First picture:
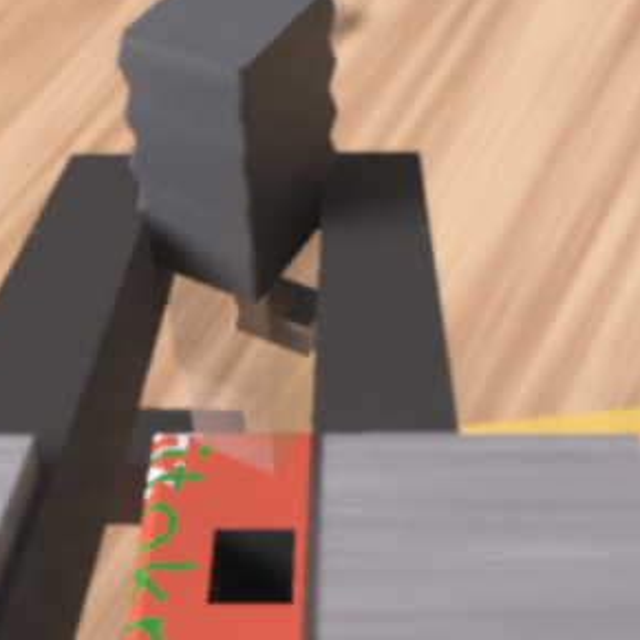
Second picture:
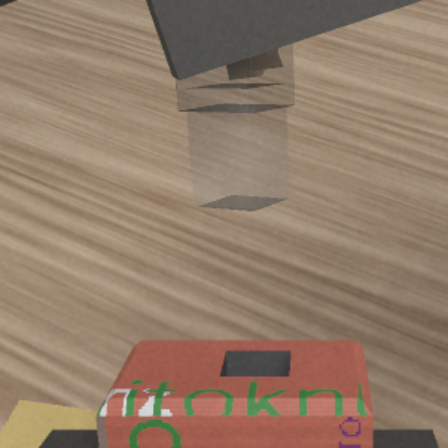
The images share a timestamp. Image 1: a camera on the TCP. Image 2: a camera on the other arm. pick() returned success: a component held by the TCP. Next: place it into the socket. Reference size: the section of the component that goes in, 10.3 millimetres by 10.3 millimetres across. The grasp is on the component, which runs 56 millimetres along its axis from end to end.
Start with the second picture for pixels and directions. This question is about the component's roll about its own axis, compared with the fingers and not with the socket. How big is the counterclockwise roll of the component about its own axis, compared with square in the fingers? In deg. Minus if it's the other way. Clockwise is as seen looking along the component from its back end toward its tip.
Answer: -27
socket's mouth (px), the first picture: (252, 565)
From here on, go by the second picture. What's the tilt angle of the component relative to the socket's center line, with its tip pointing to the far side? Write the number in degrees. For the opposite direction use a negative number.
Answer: -1
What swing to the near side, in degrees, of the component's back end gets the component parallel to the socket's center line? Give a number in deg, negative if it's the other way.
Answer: 1
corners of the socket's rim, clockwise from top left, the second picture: (226, 350), (291, 350), (289, 376), (219, 376)
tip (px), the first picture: (257, 427)
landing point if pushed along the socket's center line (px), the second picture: (247, 358)
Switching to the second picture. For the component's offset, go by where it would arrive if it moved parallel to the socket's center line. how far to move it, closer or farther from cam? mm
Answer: closer, 2 mm
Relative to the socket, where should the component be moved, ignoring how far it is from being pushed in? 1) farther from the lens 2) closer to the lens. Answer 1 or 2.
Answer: 2
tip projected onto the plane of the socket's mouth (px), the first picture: (268, 554)
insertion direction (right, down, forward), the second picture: [0.00, 0.92, 0.39]
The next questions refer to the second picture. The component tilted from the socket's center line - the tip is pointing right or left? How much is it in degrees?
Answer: right, 1°
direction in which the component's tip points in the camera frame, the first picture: [0.01, 0.82, 0.57]
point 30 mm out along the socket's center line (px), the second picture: (251, 169)
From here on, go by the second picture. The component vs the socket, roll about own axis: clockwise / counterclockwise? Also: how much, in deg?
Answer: clockwise, 27°
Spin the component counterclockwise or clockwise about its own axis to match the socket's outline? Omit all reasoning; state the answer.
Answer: counterclockwise
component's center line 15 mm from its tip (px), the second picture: (236, 96)
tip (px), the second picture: (242, 202)
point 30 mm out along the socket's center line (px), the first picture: (236, 408)
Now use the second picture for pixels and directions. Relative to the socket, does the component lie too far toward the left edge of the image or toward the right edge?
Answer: It lies too far toward the left edge.
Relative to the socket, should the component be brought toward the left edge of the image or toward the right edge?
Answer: It should be brought toward the right edge.
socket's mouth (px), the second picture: (256, 363)
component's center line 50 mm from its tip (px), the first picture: (231, 65)
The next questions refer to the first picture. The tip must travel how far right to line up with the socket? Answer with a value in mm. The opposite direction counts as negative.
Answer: -2
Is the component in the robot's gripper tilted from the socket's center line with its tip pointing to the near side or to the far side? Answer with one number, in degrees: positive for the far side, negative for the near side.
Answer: -1
